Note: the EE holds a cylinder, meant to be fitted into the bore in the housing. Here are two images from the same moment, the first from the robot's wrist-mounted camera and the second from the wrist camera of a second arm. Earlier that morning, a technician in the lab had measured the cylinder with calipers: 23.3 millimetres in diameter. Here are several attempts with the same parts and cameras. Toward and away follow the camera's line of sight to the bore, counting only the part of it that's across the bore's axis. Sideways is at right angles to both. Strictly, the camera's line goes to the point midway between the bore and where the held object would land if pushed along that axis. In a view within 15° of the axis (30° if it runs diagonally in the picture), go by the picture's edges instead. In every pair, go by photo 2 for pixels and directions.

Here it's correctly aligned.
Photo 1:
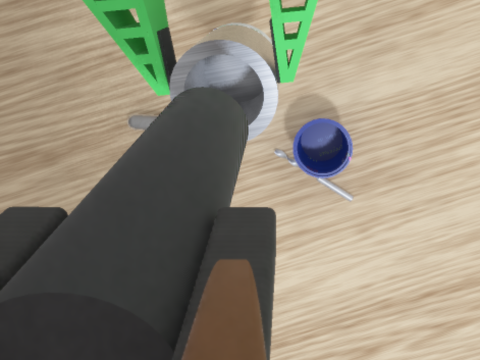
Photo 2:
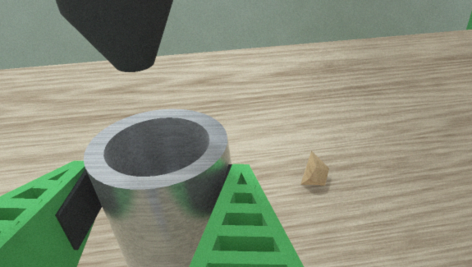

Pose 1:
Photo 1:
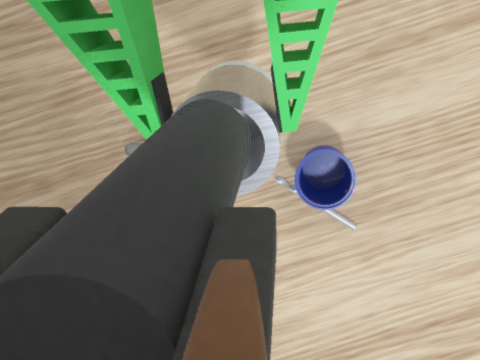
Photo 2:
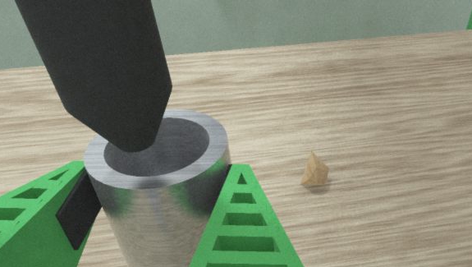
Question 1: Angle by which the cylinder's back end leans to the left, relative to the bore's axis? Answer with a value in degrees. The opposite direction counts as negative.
1

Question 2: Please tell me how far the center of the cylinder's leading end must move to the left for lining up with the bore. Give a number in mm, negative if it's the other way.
-4.8

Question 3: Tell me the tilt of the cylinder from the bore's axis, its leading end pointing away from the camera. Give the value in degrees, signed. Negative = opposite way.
3

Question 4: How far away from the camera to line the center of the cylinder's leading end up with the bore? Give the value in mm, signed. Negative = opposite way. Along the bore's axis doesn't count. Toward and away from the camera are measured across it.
7.5

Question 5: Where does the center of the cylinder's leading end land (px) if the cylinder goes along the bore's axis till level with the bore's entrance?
[143, 164]

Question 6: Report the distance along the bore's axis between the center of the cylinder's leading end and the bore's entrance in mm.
7.3 mm
